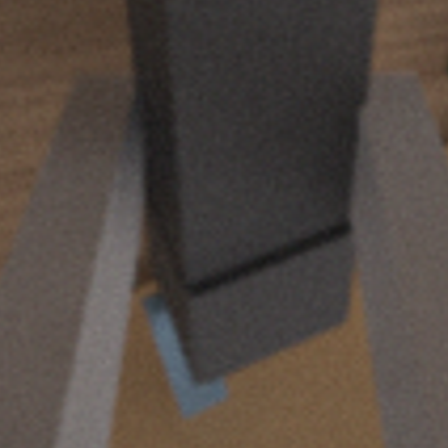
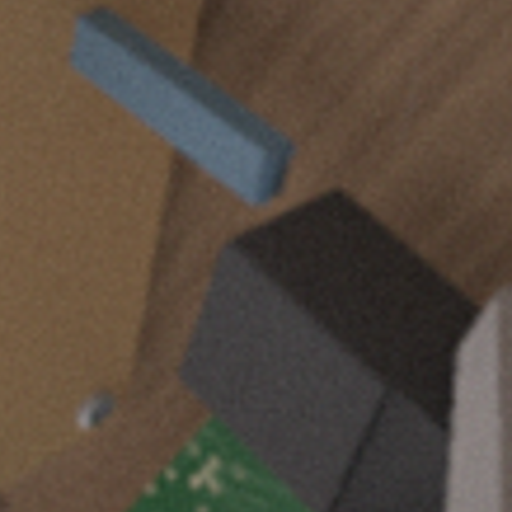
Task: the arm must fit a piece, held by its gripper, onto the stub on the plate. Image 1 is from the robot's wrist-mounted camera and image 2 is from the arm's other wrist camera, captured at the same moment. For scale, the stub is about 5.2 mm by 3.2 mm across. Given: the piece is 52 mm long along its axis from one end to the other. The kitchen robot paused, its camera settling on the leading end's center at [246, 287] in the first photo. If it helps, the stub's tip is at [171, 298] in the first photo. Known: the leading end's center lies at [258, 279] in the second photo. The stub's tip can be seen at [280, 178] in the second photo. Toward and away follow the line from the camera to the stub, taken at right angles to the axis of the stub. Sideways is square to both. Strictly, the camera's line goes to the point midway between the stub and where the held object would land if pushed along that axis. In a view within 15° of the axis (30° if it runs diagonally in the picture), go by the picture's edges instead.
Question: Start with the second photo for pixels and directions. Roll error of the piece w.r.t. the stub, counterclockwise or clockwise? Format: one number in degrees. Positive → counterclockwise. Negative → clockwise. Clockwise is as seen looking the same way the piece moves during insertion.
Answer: -0.5

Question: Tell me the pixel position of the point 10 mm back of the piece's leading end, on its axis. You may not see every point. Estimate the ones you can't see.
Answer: [349, 363]

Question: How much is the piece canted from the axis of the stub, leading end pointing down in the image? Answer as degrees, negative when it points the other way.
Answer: -3.9

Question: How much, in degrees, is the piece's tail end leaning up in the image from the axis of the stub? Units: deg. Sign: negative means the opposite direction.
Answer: -3.9

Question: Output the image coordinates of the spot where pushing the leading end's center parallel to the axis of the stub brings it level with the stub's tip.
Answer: [233, 259]

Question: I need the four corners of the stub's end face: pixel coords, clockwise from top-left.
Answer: [273, 159], [298, 148], [286, 196], [261, 208]

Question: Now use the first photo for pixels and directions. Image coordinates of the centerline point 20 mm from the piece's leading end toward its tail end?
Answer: [246, 167]

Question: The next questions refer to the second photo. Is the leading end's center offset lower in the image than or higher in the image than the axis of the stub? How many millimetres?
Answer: 7.1 mm lower

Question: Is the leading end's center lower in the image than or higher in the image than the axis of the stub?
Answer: Lower

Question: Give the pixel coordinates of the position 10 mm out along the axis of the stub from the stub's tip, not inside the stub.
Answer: [373, 247]

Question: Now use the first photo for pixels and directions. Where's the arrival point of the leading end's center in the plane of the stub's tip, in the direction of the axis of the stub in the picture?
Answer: [249, 301]

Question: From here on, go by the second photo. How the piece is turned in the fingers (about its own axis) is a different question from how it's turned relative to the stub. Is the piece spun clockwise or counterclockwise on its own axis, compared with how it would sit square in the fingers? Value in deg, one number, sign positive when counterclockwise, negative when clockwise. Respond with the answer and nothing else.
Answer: 22.7

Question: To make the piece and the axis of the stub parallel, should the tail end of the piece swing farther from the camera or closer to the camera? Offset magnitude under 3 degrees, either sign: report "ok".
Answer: Closer

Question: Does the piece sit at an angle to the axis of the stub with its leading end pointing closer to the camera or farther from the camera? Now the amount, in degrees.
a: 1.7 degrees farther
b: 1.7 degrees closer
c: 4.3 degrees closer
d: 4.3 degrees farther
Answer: c

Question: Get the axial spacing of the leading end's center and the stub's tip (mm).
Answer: 2.9
